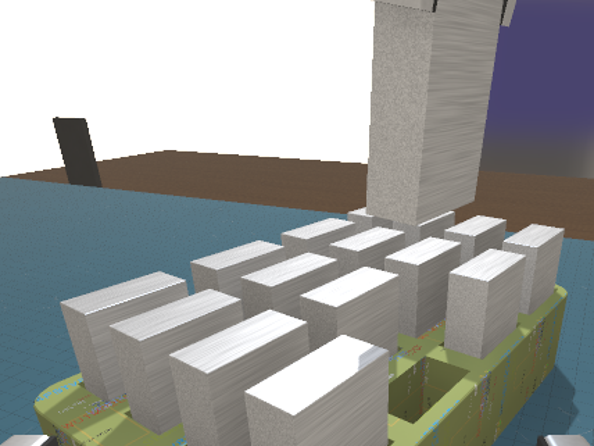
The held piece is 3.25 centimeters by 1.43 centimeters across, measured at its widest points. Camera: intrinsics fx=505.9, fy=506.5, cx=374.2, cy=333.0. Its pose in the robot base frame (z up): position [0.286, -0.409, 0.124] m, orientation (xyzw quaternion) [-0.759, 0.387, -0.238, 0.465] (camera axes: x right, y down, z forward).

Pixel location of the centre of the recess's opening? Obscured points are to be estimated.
[420, 386]

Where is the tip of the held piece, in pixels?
[423, 207]

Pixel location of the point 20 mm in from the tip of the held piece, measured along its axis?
[431, 126]

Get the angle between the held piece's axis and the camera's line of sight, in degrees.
75

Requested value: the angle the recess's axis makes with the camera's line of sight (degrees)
57

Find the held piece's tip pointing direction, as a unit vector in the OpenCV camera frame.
[-0.05, 0.87, 0.48]

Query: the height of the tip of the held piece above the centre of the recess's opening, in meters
0.0552

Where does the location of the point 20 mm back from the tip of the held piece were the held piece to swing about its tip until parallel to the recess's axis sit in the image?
[426, 126]

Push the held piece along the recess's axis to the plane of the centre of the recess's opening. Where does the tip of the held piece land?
[415, 383]

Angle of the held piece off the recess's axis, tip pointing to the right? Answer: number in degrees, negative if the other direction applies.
-3

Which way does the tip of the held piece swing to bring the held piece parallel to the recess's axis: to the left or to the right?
Right

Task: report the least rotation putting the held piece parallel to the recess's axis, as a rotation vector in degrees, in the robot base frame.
[-3, 0, 0]

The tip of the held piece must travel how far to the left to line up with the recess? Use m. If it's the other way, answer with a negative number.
-0.0015

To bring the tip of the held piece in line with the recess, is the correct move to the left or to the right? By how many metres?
0.0015 m right

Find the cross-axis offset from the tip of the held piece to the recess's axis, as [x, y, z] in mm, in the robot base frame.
[-0.3, -1.9, 0.0]

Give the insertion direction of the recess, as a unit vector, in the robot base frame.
[0.00, 0.00, -1.00]

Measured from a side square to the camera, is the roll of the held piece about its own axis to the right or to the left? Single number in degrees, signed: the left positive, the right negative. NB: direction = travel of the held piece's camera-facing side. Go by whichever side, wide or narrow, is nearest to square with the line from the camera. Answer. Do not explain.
29

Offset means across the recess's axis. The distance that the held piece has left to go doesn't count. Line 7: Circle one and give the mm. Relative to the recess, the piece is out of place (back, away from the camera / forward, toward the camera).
Back, away from the camera, 1.2 mm

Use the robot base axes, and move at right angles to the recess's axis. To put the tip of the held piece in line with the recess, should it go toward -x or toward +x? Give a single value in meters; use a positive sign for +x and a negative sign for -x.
-0.0003
